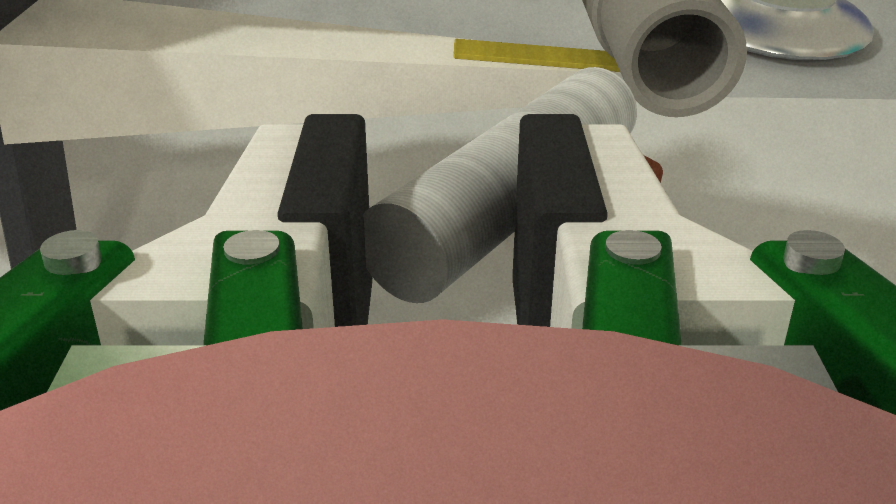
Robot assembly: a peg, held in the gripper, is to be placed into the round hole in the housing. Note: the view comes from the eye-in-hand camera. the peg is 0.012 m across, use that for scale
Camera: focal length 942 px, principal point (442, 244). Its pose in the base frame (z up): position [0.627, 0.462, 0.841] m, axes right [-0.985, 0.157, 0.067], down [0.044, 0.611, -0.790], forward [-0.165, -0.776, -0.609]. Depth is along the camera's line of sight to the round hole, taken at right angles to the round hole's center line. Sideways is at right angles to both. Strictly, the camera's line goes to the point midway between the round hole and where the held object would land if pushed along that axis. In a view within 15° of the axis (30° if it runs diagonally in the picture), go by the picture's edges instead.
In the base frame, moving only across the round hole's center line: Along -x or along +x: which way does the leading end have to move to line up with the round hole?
-x
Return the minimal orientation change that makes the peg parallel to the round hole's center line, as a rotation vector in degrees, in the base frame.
[1, -3, 34]
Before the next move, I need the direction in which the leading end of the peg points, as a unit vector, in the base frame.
[-0.69, -0.72, -0.05]
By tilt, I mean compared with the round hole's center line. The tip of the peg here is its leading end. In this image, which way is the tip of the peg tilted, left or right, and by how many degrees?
Right, 29 degrees
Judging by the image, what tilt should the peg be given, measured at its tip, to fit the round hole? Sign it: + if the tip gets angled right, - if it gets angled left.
-29°
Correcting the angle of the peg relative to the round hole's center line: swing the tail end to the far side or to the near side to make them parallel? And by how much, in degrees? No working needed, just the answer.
19° to the far side
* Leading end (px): (598, 107)
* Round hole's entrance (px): (684, 60)
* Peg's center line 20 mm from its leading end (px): (529, 158)
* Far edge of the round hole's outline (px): (700, 97)
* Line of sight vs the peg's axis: 33°
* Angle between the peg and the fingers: 34°
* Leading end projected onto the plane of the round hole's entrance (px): (583, 63)
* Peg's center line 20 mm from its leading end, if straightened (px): (620, 172)
